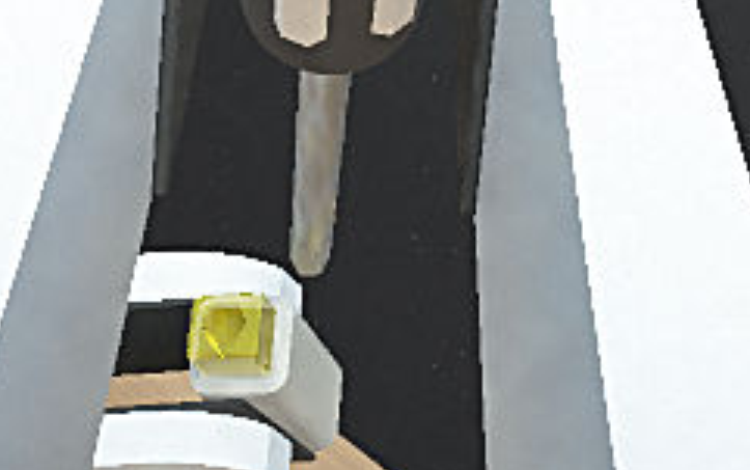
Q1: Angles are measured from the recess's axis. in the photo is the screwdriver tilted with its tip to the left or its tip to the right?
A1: left
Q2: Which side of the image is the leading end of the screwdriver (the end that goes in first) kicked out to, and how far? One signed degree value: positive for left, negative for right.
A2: 15°
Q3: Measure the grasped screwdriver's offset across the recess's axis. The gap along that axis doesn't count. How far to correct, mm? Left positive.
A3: 8.3 mm
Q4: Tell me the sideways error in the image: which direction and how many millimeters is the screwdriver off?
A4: Right, 8.3 mm
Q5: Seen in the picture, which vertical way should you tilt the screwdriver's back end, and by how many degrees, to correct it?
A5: Up, 5°
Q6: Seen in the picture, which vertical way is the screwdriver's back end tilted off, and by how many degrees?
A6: Down, 5°
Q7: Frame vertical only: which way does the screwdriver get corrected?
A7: Toward the bottom
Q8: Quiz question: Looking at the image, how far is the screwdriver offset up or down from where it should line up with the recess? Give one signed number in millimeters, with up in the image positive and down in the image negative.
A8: +5.4 mm
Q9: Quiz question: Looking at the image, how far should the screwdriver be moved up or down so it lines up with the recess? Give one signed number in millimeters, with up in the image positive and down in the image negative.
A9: -5.4 mm
